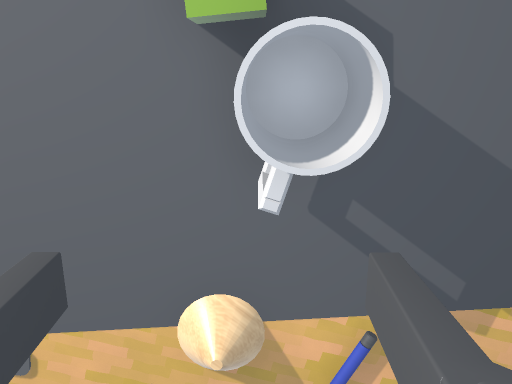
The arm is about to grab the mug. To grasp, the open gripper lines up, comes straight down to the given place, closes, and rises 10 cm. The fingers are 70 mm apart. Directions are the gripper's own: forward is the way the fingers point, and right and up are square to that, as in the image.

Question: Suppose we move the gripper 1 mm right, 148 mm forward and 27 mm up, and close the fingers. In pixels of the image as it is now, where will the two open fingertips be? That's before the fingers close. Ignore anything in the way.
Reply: [175, 103] and [308, 103]

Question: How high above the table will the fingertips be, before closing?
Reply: 73 mm

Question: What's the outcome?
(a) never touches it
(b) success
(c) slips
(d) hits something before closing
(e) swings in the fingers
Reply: b
